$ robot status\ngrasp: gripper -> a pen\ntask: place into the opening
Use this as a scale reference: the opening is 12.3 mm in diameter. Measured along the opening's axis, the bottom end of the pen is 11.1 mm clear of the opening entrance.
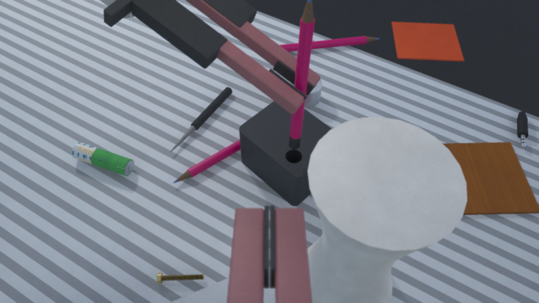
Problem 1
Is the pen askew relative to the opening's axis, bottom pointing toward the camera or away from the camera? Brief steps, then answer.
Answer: If it were straight, the pen would be seen about 37° from end-on
It's seen about 42° from end-on
Its upper end leans 42 - 37 = 5° away from the camera, so its bottom points toward the camera
Final answer: toward
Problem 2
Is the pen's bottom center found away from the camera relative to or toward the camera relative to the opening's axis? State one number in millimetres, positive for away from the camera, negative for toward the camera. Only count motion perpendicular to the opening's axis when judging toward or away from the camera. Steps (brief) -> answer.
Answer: Bottom at (294,146), opening at (293,156)
Gap along the axis ≈ 11.1 mm
Pushed straight in, it lands at (293,155)
Its miss has a component of 1.0 px away from the camera
Scale that way ≈ 1.11 px/mm
Offset = 1.0 / 1.11 = 0.9 mm
Final answer: 0.9
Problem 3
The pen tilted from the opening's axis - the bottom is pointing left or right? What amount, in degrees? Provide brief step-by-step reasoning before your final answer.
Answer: Bottom at (294,146)
50 mm back along its center line: (299,93)
If it were straight, that would be at (298,98)
The difference has a component of 0.8 px right
At about 1.61 px/mm, that's 0.8 / 1.61 = 0.5 mm
Its upper end leans asin(0.5 / 50) = 1° that way, so its bottom points left
Final answer: 1 degree left
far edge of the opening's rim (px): (294,149)
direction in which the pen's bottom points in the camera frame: [-0.03, 0.65, 0.76]
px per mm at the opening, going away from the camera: 1.1
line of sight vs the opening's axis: 35 degrees
